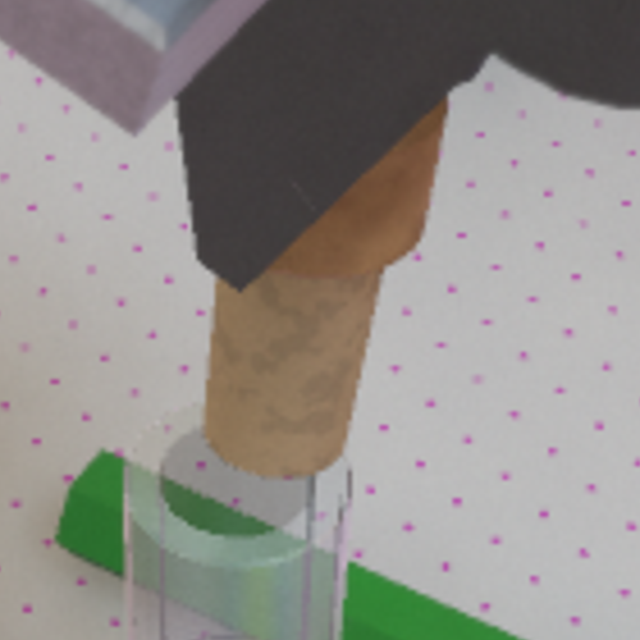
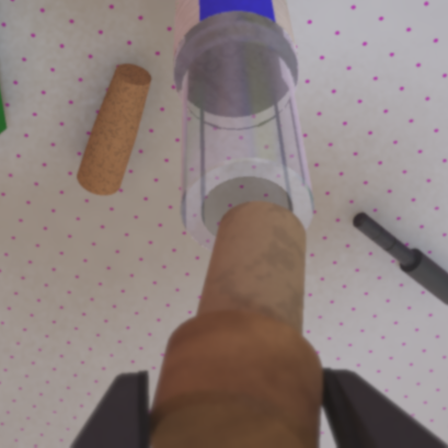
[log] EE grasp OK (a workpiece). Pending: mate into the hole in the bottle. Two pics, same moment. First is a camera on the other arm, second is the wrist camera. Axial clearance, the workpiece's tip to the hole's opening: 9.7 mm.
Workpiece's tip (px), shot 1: (274, 431)
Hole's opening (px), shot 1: (237, 477)
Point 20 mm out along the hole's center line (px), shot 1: (241, 315)
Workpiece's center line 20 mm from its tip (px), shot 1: (304, 236)
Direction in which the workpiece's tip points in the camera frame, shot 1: [-0.08, 0.74, 0.67]
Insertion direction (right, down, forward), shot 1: [0.02, 0.64, 0.77]
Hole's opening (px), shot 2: (246, 212)
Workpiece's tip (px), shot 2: (261, 234)
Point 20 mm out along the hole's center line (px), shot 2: (255, 312)
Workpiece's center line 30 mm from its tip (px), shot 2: (235, 417)
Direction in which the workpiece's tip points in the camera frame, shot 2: [0.21, -0.56, 0.80]
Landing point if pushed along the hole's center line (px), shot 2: (257, 190)
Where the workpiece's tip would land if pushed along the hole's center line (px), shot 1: (271, 507)
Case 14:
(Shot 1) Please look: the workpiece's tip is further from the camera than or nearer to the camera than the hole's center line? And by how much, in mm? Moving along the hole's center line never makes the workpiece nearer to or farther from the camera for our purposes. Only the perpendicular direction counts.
Nearer, 3.4 mm
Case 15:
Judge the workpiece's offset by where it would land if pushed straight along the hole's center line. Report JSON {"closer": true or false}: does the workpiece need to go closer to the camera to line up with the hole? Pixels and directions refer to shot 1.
{"closer": false}
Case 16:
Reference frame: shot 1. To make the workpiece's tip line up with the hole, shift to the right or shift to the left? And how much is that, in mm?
Left, 3.1 mm
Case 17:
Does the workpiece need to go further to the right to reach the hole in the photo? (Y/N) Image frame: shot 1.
N
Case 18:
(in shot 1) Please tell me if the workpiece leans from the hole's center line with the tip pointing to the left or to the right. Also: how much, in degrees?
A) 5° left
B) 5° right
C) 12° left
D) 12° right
A
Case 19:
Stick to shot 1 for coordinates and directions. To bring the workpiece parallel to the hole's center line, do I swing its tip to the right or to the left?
Right
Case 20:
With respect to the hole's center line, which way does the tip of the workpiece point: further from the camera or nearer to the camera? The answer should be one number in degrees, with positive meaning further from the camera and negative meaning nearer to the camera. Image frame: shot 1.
-8
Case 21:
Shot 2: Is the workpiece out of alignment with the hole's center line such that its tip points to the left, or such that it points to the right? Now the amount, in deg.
Right, 9°
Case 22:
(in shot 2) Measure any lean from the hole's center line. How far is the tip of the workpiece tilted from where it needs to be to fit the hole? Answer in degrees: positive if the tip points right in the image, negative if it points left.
+9°
